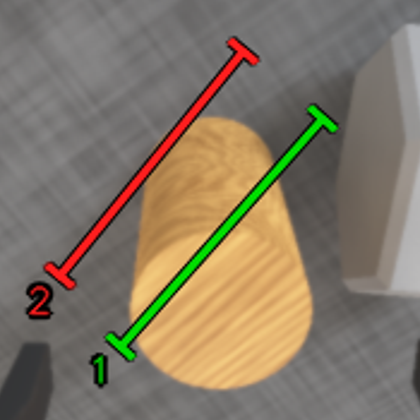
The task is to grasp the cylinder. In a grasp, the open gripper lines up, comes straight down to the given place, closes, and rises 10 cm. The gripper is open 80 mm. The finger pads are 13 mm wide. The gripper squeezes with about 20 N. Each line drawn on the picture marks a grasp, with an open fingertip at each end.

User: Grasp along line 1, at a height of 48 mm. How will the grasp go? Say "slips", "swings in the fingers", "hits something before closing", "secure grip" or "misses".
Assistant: secure grip
